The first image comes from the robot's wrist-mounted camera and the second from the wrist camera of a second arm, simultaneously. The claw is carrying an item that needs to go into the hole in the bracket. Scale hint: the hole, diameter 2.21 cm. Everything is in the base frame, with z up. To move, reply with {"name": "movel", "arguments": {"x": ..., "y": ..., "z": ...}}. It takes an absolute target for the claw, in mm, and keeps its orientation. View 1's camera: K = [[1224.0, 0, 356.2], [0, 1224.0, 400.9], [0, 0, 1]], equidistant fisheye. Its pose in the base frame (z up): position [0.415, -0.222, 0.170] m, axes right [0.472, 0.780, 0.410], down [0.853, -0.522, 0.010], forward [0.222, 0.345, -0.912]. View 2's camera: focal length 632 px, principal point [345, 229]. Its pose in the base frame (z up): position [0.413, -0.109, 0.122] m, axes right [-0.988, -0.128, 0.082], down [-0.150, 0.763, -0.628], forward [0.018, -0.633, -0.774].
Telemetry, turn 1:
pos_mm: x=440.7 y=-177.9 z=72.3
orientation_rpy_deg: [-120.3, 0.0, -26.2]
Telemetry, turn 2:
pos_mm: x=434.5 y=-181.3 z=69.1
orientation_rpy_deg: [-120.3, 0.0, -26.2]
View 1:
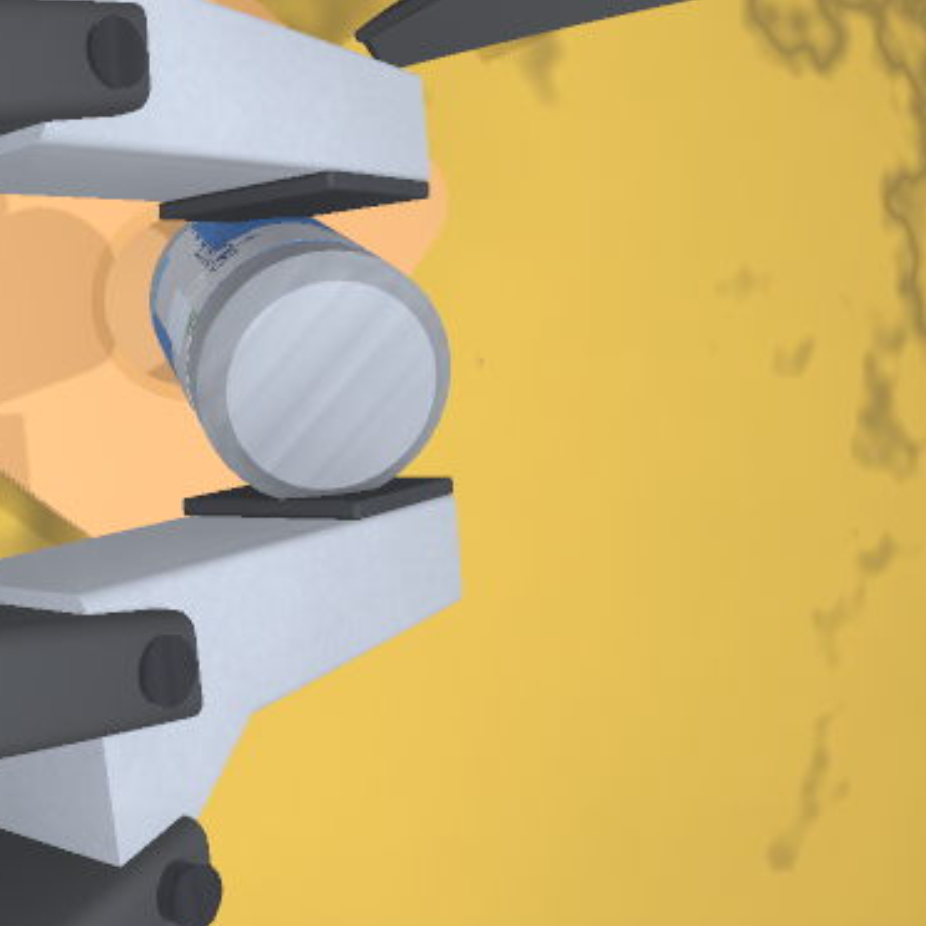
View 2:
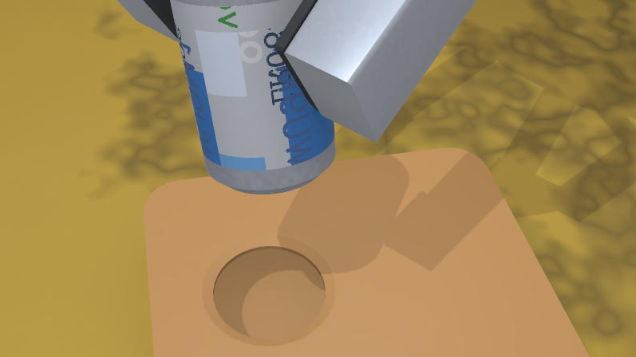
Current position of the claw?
x=434.5 y=-181.3 z=69.1

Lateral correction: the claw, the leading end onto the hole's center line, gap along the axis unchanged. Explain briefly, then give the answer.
Now at x=434.5 y=-181.3 z=69.1
Move by x=0.2 y=3.2 z=0.0
x: 434.5 + 0.2 = 434.7
y: -181.3 + 3.2 = -178.1
z: 69.1 + 0.0 = 69.1
So: {"name": "movel", "arguments": {"x": 434.7, "y": -178.1, "z": 69.1}}

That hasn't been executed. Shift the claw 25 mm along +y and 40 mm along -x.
{"name": "movel", "arguments": {"x": 394.5, "y": -156.3, "z": 69.1}}
